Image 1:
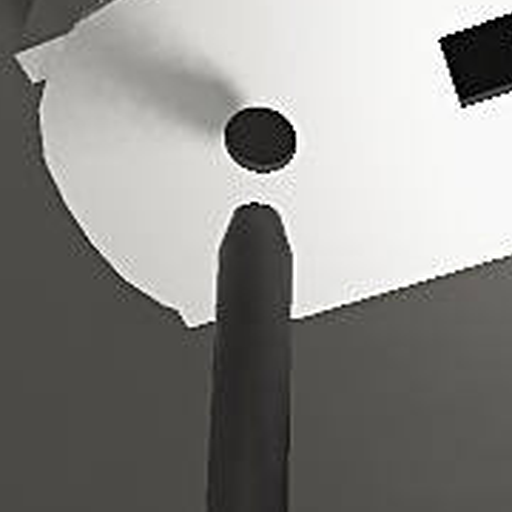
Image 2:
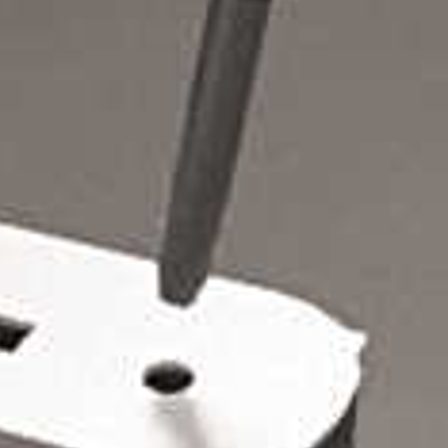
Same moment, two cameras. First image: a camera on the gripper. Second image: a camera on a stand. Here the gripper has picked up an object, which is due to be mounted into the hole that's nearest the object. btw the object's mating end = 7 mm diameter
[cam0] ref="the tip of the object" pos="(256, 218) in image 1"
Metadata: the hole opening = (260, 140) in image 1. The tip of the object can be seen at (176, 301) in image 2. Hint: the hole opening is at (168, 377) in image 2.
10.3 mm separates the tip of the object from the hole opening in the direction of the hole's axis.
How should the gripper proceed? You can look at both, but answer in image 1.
Tilt the object's rear end 3 degrees left and 17 degrees towards the camera, pivoting on its tip. Shift the object 2 mm towards the camera. Then slide it straight in.
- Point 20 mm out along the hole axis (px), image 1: (248, 266)
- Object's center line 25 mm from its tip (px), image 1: (249, 457)
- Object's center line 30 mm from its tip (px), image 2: (227, 61)
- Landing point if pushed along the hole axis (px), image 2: (178, 370)
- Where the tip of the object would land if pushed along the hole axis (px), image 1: (262, 156)
